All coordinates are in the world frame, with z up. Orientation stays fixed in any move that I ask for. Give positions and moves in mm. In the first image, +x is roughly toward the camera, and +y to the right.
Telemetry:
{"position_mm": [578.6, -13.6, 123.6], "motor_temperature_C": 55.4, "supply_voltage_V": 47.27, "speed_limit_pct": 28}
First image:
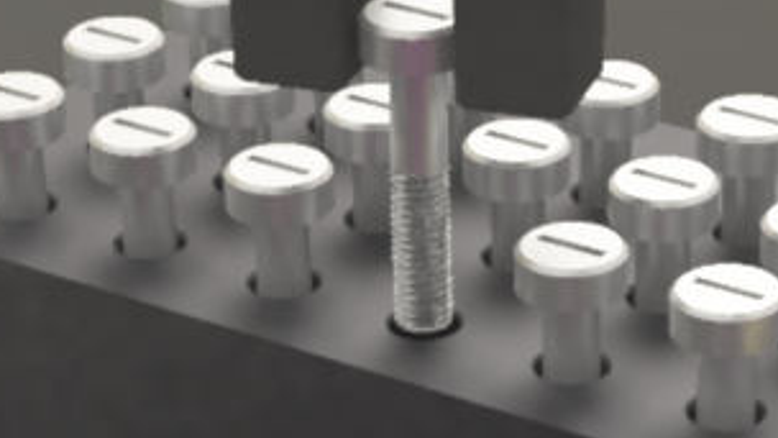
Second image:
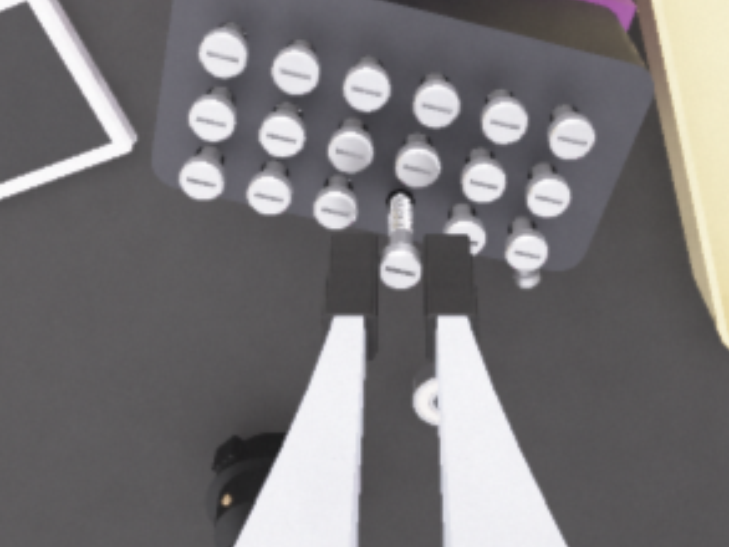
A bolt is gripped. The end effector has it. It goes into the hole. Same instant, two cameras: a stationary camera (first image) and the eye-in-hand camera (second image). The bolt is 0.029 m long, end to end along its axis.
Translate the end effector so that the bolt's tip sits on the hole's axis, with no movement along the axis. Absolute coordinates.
[578.3, -13.5, 123.6]

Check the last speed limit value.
28%

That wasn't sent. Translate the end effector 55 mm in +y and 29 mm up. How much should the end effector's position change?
[0.0, 55.0, 29.0]
